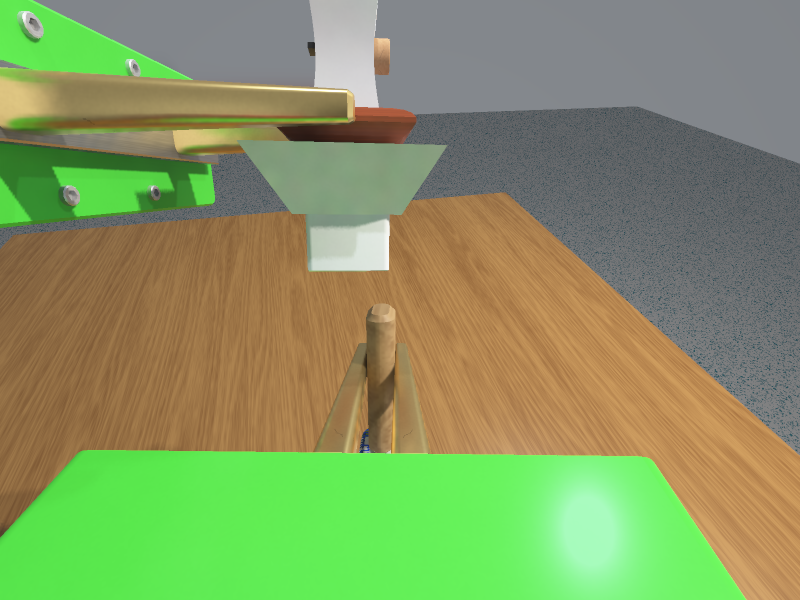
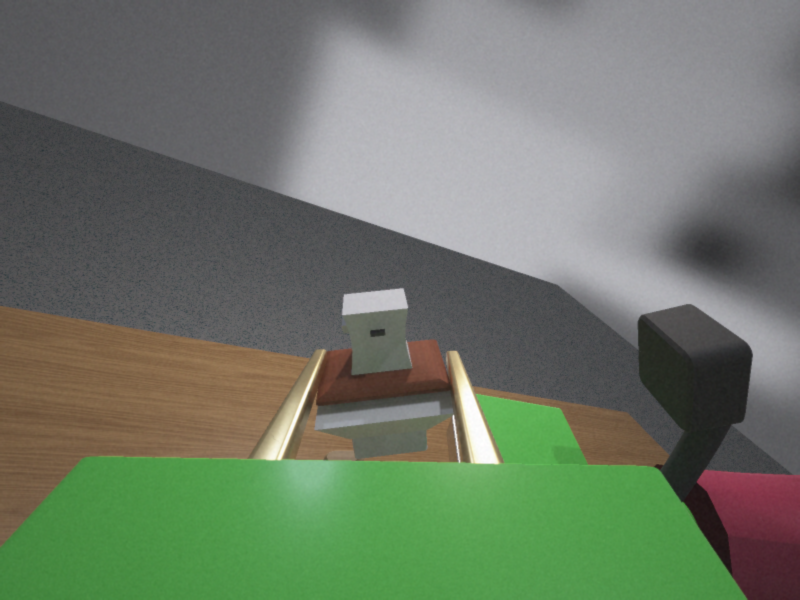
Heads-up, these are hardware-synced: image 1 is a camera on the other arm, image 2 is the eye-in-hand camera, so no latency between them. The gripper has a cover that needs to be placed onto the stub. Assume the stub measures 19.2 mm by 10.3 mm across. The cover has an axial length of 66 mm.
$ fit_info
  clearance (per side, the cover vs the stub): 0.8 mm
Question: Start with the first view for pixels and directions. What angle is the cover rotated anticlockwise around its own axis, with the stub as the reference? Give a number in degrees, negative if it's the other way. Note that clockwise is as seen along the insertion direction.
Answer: 6.6
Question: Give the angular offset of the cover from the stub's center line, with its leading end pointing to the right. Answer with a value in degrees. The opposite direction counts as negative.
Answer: -0.5
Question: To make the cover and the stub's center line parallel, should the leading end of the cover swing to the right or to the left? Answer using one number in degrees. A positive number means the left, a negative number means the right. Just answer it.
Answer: -0.5
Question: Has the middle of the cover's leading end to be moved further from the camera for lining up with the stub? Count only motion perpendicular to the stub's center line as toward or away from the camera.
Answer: Yes
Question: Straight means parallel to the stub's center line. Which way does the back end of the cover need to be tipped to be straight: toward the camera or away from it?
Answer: The back end needs to be tipped toward the camera.
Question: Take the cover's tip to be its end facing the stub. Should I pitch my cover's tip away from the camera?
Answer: Yes.
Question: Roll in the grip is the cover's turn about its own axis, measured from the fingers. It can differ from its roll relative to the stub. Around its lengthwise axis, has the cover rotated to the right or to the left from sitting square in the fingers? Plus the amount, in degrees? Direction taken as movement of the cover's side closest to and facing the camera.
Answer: Right, 6.6°
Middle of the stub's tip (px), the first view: [381, 309]
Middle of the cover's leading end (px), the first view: [350, 264]
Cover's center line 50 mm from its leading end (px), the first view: [346, 80]
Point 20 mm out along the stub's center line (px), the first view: [380, 255]
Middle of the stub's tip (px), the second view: [342, 456]
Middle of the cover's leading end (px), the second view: [389, 436]
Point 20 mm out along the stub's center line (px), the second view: [339, 424]
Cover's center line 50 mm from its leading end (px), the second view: [378, 338]
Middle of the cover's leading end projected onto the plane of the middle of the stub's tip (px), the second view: [391, 469]
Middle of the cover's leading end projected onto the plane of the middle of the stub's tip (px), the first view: [352, 330]
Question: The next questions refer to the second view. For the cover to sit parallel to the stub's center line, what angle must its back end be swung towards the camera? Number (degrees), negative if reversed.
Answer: 0.7
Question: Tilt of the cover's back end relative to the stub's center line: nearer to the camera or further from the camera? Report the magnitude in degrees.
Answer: Further, 0.7°
